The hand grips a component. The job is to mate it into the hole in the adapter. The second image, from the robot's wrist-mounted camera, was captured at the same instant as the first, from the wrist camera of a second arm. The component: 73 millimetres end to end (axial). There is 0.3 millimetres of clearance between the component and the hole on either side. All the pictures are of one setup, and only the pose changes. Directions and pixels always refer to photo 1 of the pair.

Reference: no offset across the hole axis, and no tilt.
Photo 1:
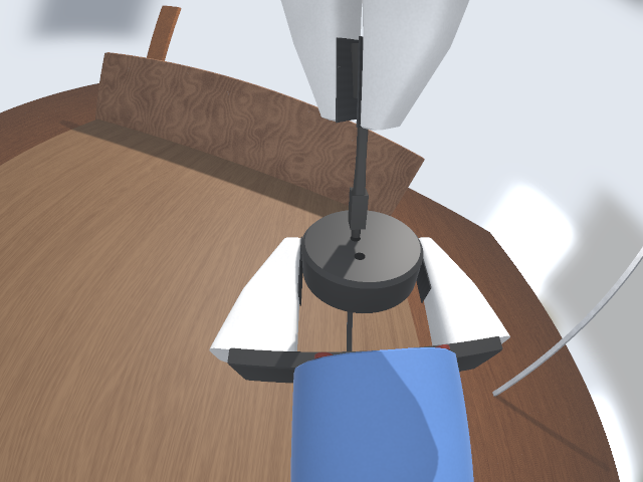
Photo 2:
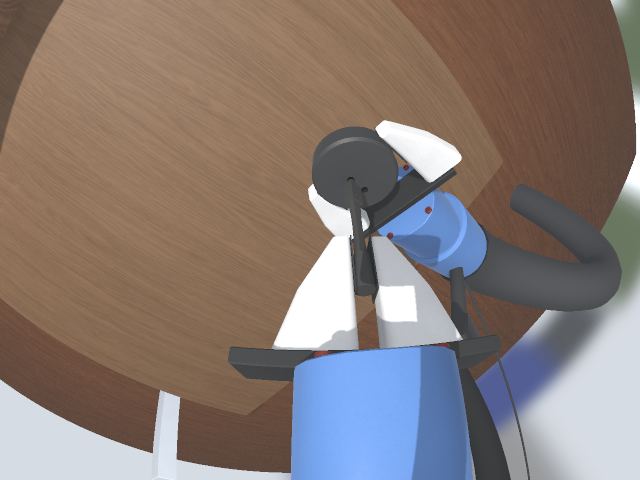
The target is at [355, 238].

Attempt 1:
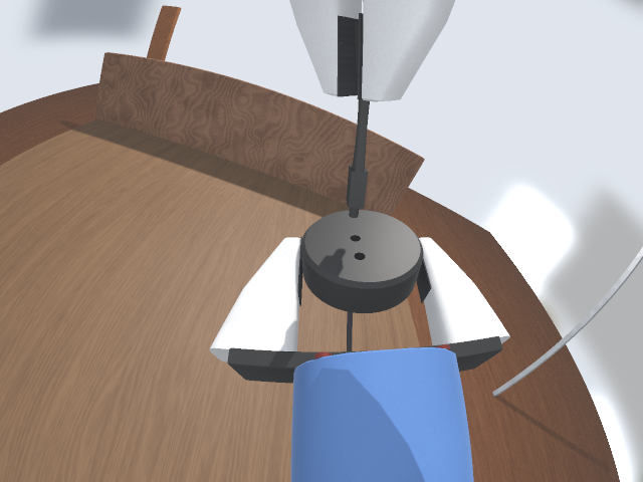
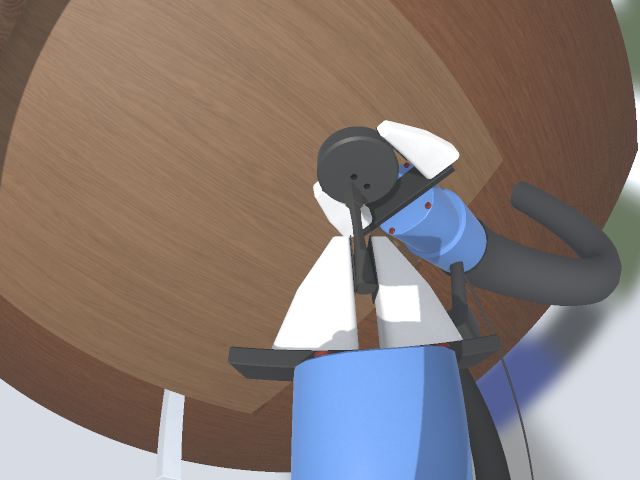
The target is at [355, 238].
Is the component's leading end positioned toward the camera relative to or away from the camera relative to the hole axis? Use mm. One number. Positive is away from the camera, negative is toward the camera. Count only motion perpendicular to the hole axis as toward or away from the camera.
2.3

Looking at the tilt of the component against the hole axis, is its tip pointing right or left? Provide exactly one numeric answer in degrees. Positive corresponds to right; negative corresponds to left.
-2.0

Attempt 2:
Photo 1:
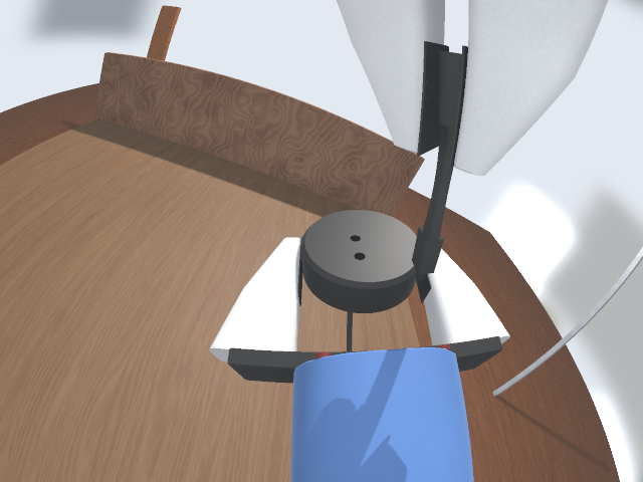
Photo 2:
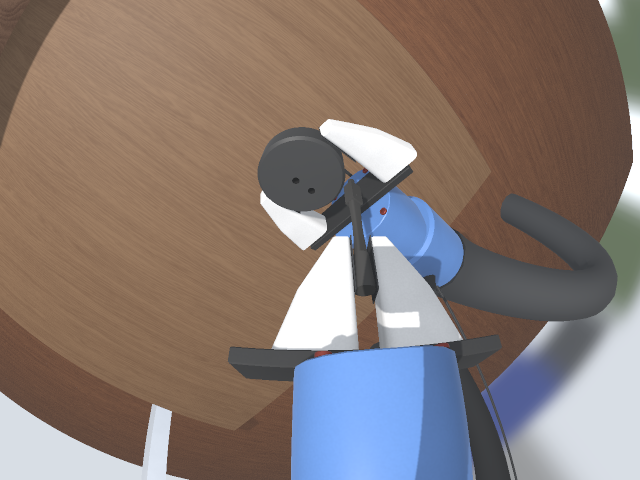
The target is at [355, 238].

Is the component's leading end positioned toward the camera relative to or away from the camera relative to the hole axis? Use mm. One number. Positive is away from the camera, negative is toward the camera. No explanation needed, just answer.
-16.7

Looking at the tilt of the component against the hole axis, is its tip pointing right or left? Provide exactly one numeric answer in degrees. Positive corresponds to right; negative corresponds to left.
2.1

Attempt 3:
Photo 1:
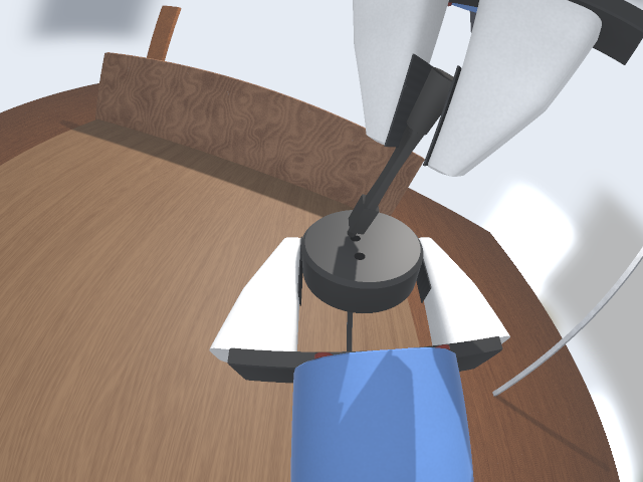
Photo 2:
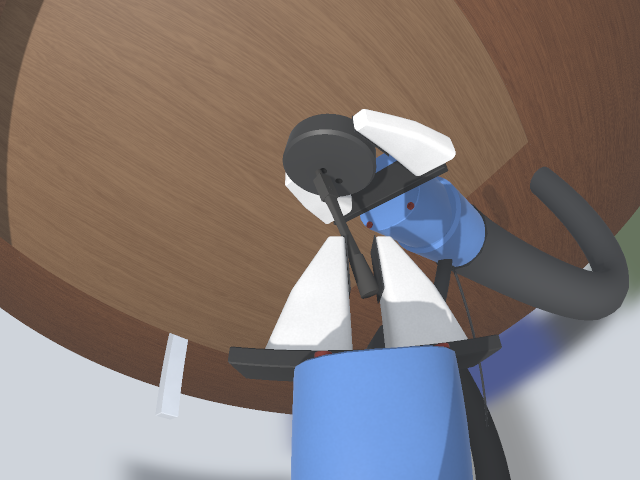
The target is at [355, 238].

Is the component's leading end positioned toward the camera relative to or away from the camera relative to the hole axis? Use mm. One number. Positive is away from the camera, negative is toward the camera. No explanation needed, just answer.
1.8

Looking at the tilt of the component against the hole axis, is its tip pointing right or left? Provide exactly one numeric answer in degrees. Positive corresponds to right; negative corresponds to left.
-18.5

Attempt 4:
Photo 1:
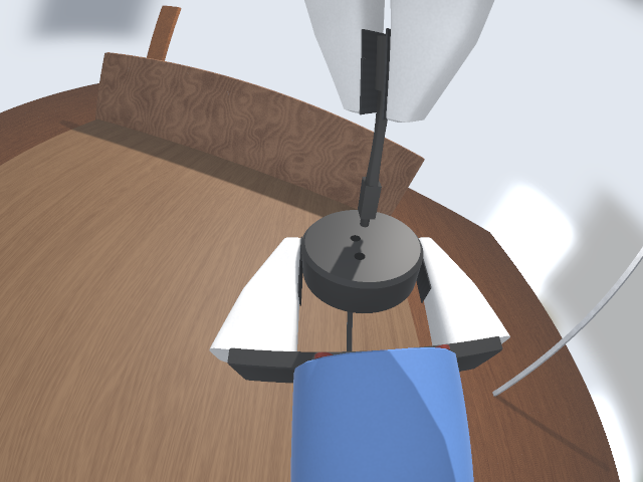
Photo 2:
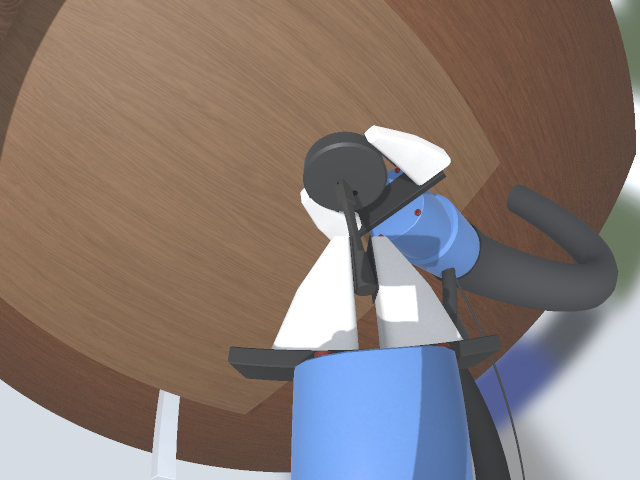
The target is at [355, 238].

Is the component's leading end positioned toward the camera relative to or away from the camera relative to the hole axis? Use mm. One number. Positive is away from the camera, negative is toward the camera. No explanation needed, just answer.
3.9

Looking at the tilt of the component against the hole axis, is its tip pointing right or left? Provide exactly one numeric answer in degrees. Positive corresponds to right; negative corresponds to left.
-3.8
